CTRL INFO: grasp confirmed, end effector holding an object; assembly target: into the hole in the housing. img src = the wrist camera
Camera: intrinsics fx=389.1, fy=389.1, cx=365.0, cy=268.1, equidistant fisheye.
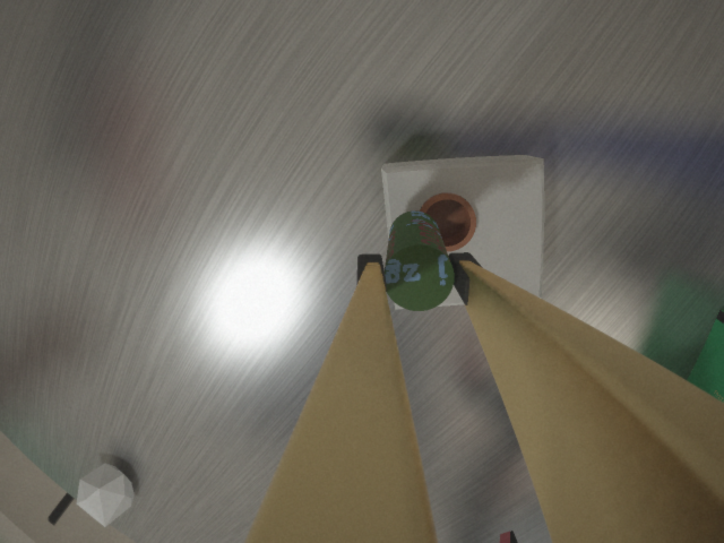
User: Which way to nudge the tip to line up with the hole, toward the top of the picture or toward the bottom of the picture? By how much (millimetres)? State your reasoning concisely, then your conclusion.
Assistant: Tip at (414, 235), hole at (447, 223)
Gap along the axis ≈ 8.5 mm
Pushed straight in, it lands at (413, 229)
Its miss has a component of 7.6 px toward the bottom of the picture
Scale that way ≈ 2.53 px/mm
Offset = 7.6 / 2.53 = 3.0 mm
Answer: Up, 3.0 mm
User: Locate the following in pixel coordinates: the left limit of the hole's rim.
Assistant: (423, 222)
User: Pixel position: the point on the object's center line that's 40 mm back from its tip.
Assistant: (418, 273)
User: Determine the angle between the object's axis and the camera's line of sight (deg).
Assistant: 15°
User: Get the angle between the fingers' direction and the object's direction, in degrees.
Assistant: 6°
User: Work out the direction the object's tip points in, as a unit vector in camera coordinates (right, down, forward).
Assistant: [0.09, -0.34, 0.94]
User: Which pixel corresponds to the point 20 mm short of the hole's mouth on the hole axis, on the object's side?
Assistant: (453, 236)
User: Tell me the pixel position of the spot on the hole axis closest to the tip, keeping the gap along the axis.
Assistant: (449, 228)
